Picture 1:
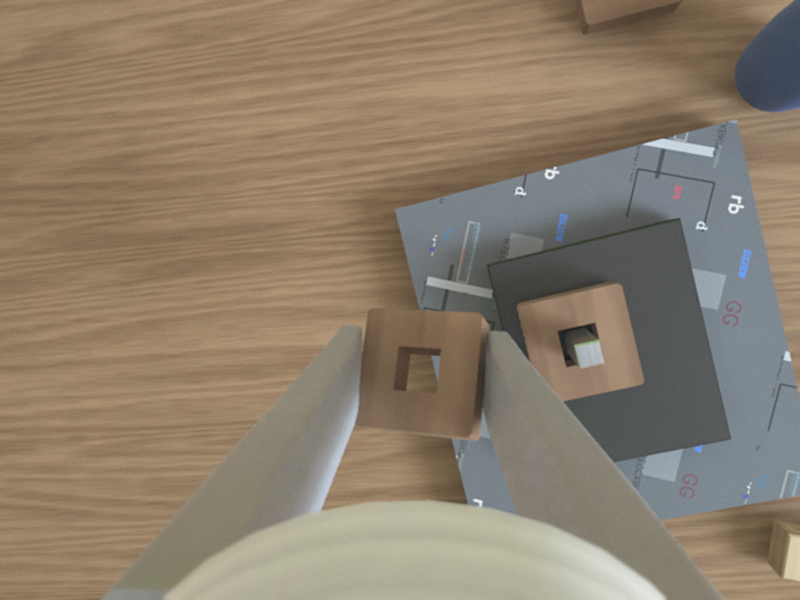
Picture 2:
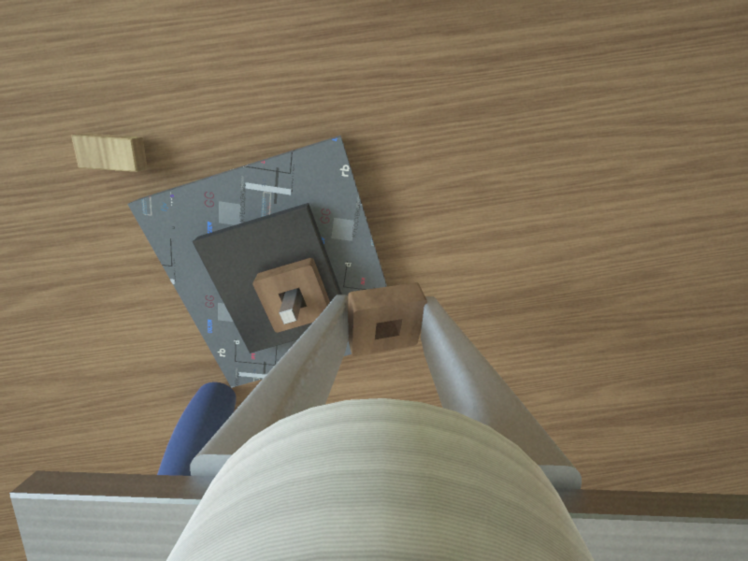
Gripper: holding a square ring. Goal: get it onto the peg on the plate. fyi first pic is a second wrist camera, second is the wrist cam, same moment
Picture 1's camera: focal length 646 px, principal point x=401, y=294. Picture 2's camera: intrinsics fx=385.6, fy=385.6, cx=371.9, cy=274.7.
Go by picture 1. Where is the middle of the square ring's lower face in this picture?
x=428, y=376
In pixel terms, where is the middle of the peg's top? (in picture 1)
x=589, y=354
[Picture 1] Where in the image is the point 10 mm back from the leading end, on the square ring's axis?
x=417, y=369
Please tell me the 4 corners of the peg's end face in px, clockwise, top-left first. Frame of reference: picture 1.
x=576, y=346, x=597, y=342, x=602, y=362, x=581, y=367
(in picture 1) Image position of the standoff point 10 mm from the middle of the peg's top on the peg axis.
x=595, y=360
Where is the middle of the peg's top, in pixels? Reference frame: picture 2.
x=288, y=317
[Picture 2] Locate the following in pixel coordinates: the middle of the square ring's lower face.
x=381, y=310
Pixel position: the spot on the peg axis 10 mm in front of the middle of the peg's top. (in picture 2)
x=284, y=328
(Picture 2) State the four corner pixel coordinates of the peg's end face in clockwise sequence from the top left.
x=279, y=313, x=291, y=310, x=296, y=320, x=284, y=323
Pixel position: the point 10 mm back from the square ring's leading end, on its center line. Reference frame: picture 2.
x=387, y=328
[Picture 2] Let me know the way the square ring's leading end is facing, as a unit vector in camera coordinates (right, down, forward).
[-0.25, -0.68, 0.69]
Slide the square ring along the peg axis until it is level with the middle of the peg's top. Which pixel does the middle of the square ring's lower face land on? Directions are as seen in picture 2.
x=379, y=301
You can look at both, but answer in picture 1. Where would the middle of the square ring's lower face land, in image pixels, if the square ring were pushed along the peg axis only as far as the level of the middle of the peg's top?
x=431, y=370
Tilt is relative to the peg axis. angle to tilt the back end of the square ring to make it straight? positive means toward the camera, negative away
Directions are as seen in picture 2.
+19°
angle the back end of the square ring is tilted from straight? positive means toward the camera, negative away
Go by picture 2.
-19°
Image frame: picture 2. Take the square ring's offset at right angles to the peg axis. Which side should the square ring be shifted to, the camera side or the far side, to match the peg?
The far side, 11 mm.
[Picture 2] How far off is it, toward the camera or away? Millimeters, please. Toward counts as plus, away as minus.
+11 mm
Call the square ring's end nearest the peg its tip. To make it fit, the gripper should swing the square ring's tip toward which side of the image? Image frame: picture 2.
Right
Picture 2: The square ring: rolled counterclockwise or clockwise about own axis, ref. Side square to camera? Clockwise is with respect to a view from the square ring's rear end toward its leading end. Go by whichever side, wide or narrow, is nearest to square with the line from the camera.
clockwise
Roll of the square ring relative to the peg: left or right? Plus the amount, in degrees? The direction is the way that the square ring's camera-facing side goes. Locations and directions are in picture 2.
17° right
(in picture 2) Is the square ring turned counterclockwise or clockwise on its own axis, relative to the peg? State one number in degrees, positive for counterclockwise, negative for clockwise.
-17
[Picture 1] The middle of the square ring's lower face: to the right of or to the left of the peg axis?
left
